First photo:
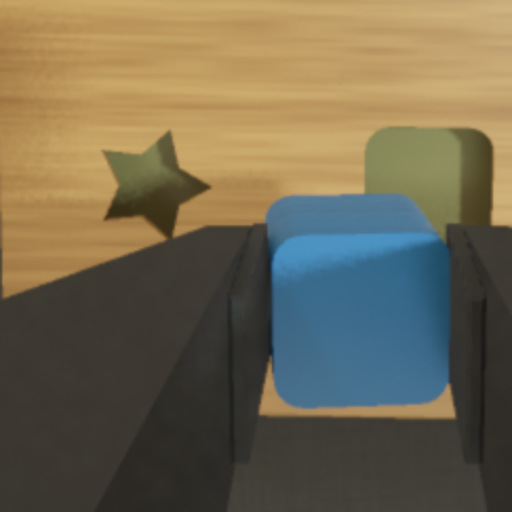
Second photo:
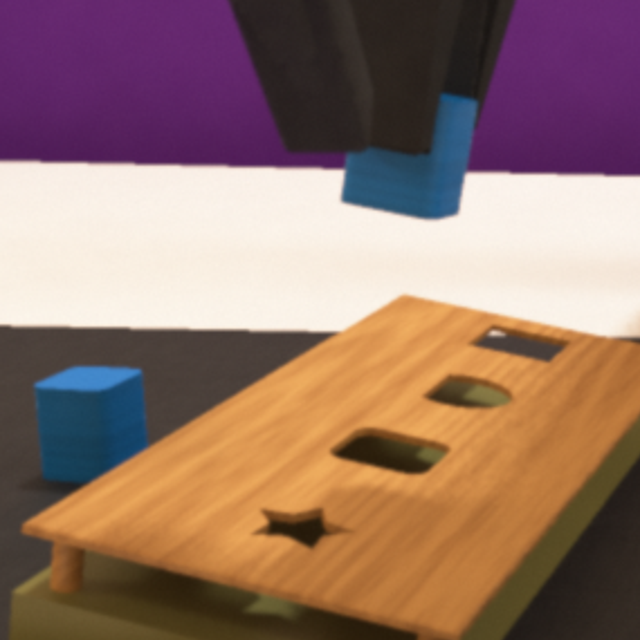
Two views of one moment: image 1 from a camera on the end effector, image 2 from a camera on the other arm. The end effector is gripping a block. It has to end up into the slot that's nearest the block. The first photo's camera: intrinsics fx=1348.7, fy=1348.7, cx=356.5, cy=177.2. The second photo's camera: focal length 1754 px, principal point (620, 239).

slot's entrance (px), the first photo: (428, 191)
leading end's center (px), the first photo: (343, 270)
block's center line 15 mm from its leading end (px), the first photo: (356, 305)
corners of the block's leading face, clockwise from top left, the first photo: (264, 195), (421, 192), (419, 343), (266, 348)
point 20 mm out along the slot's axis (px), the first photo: (436, 217)
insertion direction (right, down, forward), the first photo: [0.00, -0.17, 0.99]
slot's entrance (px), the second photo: (391, 450)
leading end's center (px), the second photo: (400, 208)
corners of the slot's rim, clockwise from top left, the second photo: (322, 454), (362, 424), (456, 446), (421, 478)
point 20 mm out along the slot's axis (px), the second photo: (403, 351)
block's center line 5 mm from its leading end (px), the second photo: (404, 180)
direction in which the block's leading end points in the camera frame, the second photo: [-0.17, 0.98, 0.13]
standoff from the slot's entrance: 50 mm
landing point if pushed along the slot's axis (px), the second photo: (368, 471)
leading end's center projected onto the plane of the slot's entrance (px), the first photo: (346, 191)
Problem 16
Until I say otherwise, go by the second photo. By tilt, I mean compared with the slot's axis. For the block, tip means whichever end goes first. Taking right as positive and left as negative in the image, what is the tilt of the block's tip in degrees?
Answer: -2°
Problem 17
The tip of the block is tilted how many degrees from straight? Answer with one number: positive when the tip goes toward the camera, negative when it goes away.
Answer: +5°
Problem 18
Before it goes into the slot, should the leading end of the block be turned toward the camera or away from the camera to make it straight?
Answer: away
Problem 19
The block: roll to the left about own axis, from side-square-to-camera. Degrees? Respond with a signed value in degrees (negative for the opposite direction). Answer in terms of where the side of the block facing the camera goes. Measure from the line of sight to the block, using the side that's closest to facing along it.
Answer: 18
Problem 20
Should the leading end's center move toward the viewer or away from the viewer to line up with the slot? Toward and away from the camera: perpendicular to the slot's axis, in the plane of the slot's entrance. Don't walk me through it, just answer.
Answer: away
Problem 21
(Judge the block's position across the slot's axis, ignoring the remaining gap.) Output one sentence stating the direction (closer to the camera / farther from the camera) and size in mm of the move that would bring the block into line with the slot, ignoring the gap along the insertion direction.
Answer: Move it 12 mm farther from the camera.
